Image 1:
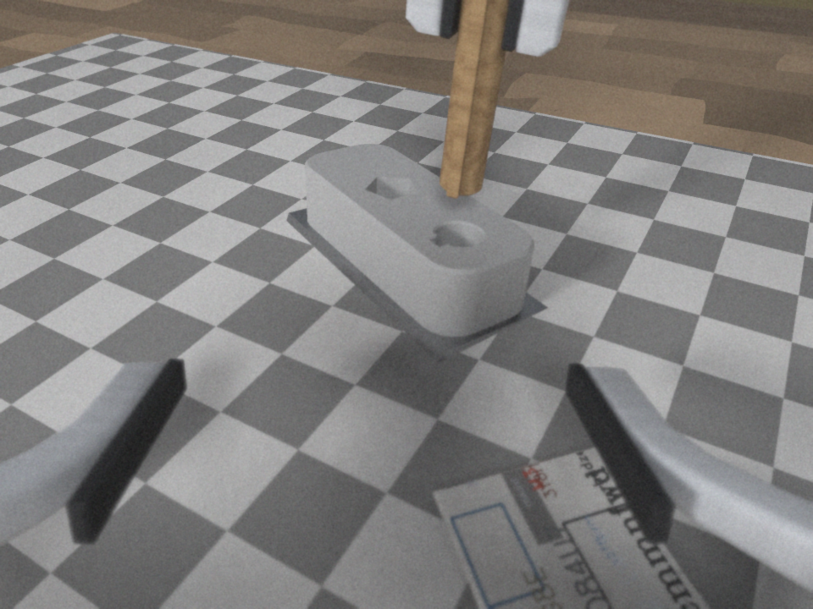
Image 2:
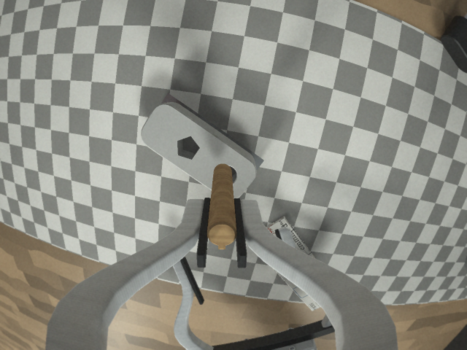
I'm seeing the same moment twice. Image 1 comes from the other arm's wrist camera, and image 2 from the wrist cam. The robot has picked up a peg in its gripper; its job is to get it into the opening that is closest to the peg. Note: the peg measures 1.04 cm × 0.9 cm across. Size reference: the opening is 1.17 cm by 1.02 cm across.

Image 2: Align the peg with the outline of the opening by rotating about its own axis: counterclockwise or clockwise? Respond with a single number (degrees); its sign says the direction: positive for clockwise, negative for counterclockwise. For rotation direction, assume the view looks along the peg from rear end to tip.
34
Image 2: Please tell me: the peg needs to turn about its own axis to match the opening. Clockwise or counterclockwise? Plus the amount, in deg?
Clockwise, 34°
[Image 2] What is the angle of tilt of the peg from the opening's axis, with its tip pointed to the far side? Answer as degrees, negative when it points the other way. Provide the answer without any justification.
-3
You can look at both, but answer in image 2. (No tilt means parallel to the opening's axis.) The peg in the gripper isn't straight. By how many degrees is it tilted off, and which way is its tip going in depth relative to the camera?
3°, tip toward the camera
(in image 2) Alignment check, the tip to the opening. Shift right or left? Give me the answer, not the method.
Right
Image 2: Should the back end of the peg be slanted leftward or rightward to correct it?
It should be slanted leftward.
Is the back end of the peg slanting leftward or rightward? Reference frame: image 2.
It slants rightward.
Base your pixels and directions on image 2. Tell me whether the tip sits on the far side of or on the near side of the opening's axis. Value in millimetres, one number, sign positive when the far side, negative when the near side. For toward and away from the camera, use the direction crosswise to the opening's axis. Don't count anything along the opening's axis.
-4.2
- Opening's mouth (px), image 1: [459, 233]
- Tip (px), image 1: [460, 186]
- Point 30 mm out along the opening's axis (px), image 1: [474, 90]
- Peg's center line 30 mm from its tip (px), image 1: [482, 38]
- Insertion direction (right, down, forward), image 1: [-0.05, 0.81, 0.59]
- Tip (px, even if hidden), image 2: [222, 171]
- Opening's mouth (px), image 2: [227, 175]
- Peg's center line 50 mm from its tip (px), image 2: [221, 227]
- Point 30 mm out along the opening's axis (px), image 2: [224, 197]
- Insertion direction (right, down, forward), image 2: [0.02, -0.31, 0.95]
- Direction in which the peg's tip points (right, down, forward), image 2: [-0.03, -0.36, 0.93]
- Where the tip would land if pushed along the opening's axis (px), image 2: [223, 167]
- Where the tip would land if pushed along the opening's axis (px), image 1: [456, 222]
